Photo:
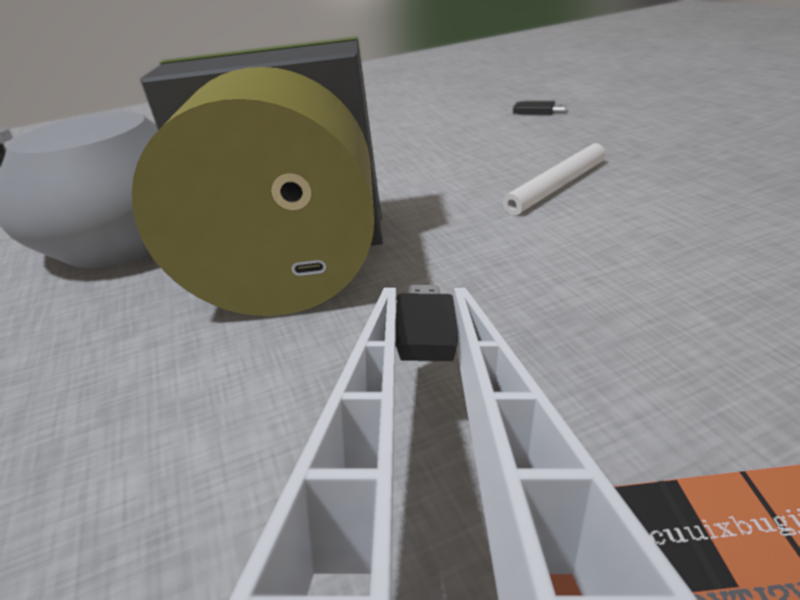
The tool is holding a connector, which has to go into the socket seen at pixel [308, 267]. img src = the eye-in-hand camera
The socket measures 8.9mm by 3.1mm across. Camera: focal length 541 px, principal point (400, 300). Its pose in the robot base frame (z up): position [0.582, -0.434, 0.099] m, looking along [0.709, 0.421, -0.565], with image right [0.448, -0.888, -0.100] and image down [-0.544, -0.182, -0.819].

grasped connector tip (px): (424, 288)
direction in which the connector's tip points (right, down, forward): [0.02, -0.48, 0.88]
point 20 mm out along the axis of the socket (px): (303, 305)
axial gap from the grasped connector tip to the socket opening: 24 mm
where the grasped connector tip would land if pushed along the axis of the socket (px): (415, 245)
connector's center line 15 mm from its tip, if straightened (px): (430, 322)

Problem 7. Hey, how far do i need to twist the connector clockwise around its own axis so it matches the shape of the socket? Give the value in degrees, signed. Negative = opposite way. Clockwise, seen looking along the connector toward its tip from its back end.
-6

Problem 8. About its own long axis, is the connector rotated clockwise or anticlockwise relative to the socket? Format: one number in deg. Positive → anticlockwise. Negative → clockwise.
-6

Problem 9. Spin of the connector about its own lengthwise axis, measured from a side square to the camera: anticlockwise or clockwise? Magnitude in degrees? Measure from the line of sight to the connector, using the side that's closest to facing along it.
4° clockwise

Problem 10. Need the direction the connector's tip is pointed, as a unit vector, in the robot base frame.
[0.89, 0.44, -0.11]

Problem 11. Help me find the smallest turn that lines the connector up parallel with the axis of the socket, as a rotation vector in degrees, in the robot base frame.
[3, -5, 4]

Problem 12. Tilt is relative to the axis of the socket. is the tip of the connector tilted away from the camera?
yes

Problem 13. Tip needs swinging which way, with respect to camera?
Toward the camera.

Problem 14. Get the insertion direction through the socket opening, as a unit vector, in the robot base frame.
[0.86, 0.51, 0.00]

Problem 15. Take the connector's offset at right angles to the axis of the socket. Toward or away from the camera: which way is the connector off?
Toward the camera

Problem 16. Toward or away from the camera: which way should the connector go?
Away from the camera

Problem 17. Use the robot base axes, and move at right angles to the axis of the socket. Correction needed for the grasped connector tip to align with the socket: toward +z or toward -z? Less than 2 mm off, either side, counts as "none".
-z

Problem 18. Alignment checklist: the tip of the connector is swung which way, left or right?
right

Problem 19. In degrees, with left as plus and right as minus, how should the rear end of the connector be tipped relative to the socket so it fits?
-5°
